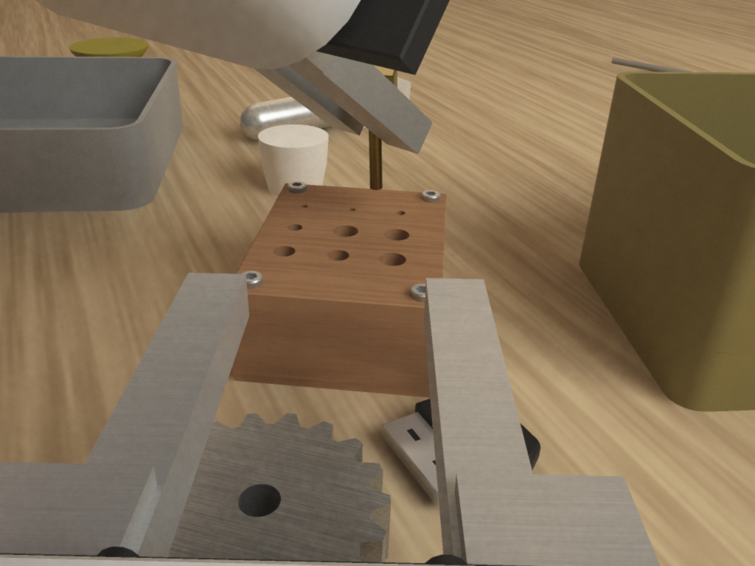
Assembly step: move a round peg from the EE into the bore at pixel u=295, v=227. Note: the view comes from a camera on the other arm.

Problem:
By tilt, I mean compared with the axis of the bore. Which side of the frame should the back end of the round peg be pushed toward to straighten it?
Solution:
Right
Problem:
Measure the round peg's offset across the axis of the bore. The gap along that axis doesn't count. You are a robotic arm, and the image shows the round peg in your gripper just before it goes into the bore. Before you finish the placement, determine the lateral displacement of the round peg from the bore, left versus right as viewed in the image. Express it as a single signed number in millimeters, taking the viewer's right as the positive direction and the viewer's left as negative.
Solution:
+26 mm
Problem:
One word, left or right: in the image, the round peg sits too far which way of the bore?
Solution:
right
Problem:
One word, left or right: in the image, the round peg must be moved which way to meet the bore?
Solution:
left
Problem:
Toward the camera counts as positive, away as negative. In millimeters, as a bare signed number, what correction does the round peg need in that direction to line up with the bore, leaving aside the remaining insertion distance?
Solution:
12
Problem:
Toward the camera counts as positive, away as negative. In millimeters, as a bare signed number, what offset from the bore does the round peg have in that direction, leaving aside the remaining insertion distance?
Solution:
-12
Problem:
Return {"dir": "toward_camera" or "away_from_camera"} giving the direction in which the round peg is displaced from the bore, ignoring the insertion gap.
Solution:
{"dir": "away_from_camera"}
